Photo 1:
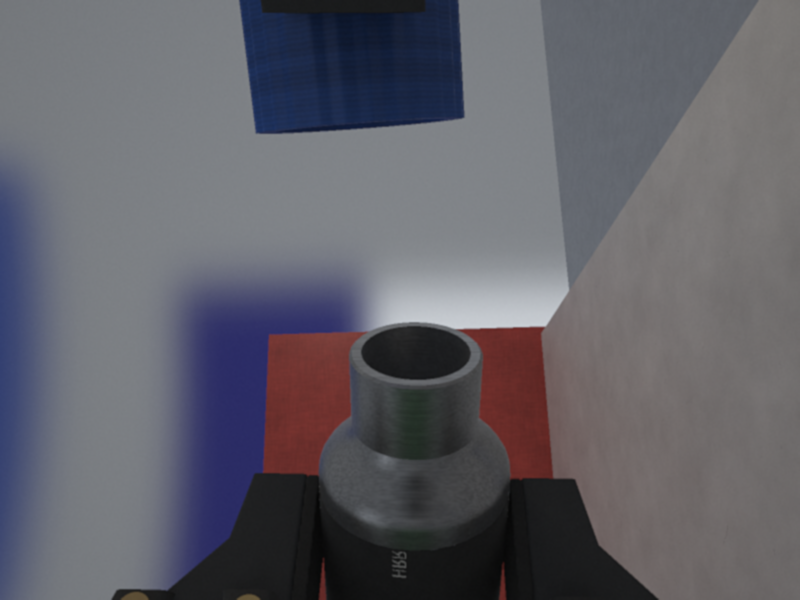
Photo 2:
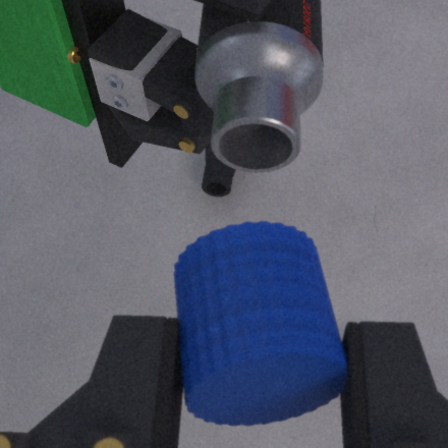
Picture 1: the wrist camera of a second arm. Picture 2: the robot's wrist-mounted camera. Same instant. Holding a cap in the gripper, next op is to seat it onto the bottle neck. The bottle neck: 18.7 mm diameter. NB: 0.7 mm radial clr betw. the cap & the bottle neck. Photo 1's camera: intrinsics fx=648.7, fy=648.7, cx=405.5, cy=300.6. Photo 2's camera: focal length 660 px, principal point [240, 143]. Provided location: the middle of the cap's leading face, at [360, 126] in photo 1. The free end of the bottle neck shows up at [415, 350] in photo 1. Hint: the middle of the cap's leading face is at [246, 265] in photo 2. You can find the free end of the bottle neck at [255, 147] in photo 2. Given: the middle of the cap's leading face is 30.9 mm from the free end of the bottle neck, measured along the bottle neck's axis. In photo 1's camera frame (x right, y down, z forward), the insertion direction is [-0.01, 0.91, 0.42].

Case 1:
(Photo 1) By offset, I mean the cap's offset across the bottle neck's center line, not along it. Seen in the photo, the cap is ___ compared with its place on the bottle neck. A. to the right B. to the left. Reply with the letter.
B
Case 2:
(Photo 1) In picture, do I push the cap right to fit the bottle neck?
Yes
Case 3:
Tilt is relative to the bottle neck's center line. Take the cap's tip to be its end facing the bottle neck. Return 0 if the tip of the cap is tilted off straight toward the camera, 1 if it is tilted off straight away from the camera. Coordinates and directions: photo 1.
0
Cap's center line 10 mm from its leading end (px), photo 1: [353, 37]
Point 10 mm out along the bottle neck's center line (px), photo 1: [416, 285]
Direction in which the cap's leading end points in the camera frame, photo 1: [0.07, 0.97, 0.23]
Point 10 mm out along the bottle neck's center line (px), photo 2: [253, 187]
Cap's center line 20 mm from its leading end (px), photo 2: [265, 377]
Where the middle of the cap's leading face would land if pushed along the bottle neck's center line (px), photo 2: [253, 126]
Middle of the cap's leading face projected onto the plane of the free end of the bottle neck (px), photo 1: [366, 351]
